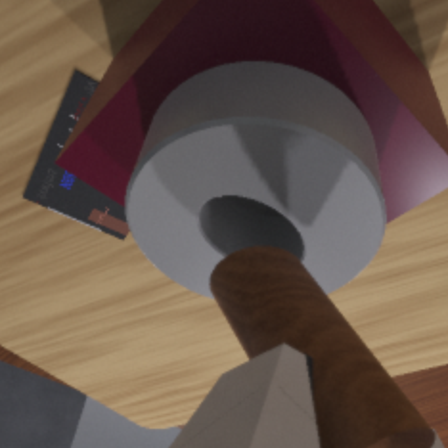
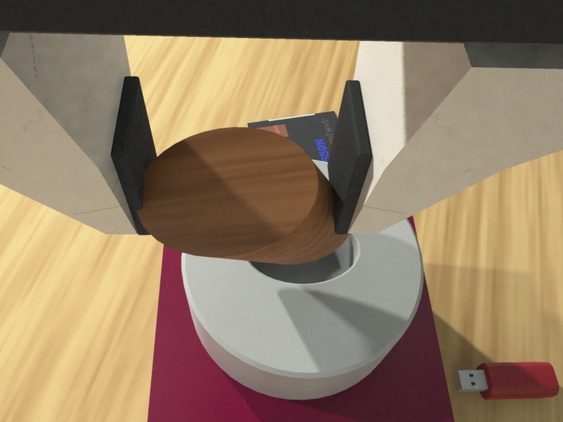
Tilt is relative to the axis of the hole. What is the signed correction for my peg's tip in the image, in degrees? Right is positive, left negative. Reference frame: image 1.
29.0°
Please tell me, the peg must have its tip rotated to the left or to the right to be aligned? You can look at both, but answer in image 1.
To the right.
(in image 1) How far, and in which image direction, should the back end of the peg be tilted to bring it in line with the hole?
29.0° to the left
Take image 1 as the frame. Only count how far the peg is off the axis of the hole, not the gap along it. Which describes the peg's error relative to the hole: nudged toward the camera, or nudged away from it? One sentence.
It's nudged away from the camera.
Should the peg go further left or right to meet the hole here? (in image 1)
left
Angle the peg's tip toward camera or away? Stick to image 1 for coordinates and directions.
toward
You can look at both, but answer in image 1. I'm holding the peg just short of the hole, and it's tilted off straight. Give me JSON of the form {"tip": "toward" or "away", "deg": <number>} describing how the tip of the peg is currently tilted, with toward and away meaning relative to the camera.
{"tip": "away", "deg": 6.6}
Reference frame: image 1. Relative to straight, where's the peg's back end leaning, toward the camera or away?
It's leaning toward the camera.
